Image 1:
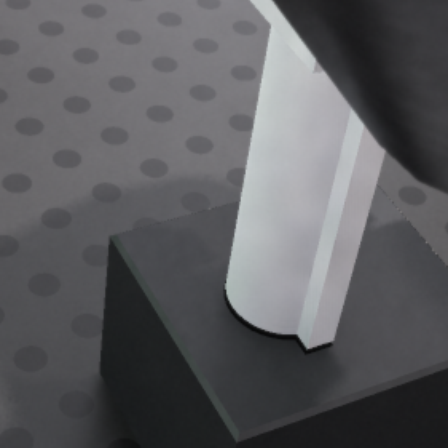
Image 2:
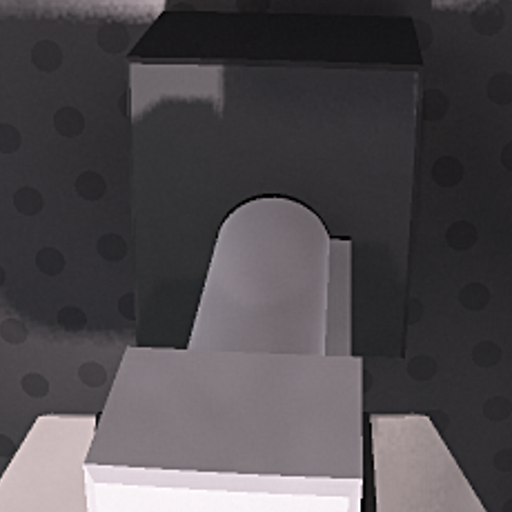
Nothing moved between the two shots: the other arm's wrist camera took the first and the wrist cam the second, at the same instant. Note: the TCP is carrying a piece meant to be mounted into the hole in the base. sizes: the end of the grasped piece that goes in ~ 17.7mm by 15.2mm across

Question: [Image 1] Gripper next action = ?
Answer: It's lined up and straight, so push it straight in.

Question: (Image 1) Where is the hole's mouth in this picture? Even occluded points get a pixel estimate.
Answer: [281, 296]

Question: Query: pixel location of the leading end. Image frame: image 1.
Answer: [281, 295]

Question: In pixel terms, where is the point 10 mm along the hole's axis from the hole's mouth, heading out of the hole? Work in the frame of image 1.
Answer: [292, 242]

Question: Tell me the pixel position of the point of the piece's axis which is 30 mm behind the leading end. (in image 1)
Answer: [320, 121]

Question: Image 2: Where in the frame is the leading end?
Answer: [274, 248]

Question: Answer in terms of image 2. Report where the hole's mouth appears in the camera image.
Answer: [273, 247]

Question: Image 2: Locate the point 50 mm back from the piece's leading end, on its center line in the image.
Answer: [240, 465]

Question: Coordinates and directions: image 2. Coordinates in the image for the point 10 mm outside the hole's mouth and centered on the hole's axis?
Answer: [267, 280]

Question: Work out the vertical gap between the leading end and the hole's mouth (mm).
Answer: 0 mm

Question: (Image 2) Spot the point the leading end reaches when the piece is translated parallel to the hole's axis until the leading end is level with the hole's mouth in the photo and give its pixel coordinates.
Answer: [274, 248]

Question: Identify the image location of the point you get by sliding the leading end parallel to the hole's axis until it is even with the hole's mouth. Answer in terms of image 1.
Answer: [281, 296]
